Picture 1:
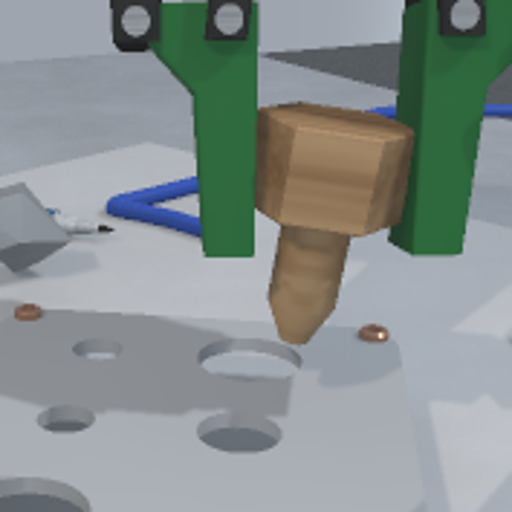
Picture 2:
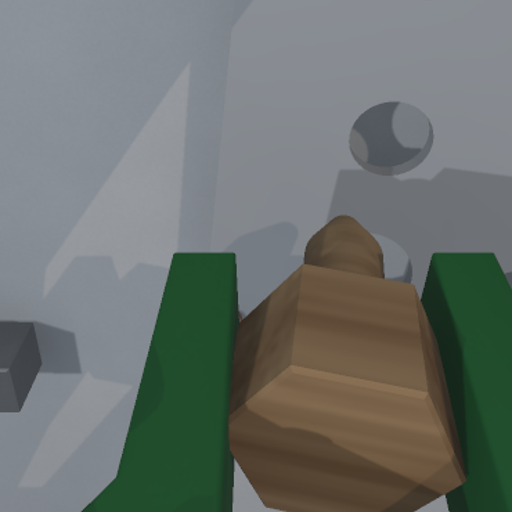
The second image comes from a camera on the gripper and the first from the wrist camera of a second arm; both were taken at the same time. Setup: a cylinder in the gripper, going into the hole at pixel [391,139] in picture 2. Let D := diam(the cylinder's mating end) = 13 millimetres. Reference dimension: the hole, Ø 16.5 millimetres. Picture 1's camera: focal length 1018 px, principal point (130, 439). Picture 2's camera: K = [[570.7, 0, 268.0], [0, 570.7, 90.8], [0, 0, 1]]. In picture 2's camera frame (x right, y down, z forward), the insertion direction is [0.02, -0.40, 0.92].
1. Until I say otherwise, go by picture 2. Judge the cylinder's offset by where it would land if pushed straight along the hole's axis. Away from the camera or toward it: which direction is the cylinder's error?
Away from the camera.
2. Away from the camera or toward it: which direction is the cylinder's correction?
Toward the camera.
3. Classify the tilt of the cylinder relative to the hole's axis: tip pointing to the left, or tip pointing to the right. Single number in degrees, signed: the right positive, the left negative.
+6
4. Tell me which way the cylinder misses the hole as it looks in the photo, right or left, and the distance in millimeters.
Left, 12 millimeters
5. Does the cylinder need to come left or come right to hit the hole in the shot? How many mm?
Right, 12 mm
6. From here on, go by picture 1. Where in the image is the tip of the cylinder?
(293, 339)
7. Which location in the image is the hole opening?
(239, 432)
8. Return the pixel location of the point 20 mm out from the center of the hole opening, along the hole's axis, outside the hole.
(244, 336)
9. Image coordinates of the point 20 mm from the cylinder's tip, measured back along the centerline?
(314, 239)
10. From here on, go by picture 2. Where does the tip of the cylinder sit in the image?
(344, 227)
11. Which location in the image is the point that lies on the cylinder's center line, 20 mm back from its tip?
(342, 312)
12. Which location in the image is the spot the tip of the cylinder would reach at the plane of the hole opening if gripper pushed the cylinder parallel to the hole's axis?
(336, 180)
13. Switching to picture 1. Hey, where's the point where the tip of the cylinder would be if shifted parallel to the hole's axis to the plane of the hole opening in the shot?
(287, 409)
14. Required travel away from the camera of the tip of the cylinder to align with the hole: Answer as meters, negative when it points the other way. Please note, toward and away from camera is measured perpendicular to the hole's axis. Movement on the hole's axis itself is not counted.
-0.011
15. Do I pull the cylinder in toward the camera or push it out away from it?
Pull it in toward the camera, 11 mm.
